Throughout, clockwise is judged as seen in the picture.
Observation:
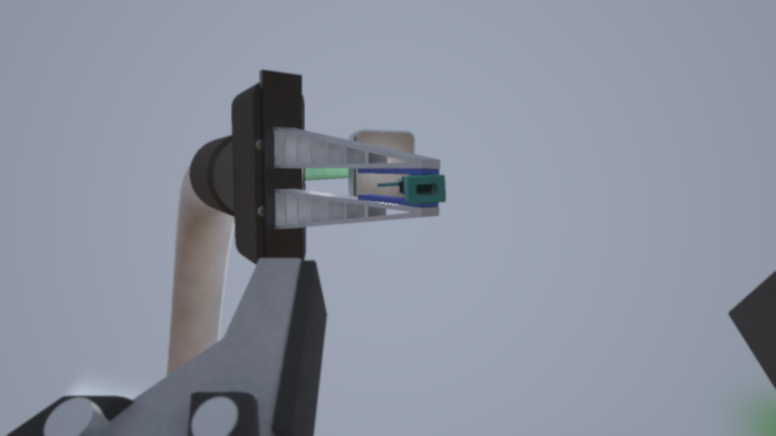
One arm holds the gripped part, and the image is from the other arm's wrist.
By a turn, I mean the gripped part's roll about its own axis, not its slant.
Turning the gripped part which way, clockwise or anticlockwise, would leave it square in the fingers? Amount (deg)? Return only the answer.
4 degrees clockwise
